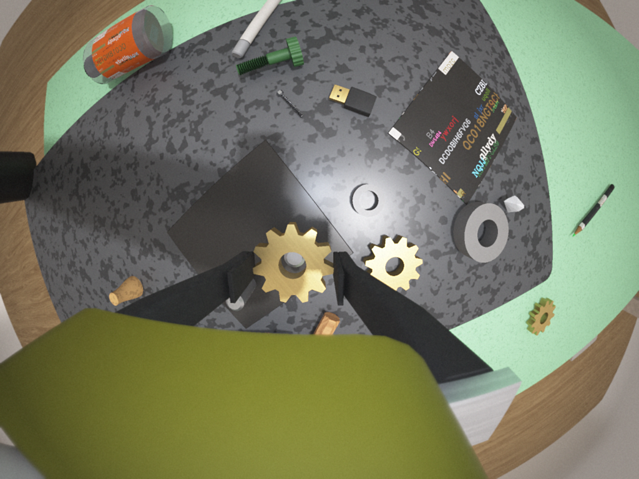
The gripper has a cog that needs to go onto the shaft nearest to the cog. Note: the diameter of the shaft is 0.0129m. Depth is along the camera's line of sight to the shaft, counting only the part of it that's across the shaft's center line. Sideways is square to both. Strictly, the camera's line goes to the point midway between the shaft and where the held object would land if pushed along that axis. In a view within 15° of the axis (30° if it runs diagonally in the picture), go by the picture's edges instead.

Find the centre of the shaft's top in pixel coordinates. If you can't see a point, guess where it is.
(294, 257)

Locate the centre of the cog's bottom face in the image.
(294, 260)

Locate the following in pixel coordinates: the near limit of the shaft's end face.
(296, 250)

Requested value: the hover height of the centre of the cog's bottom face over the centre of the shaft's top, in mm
2.0

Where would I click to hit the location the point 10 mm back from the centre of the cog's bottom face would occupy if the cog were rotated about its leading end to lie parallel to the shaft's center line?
(292, 265)

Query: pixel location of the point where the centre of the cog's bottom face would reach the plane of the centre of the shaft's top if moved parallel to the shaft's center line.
(294, 259)

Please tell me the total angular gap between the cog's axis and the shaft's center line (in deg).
0
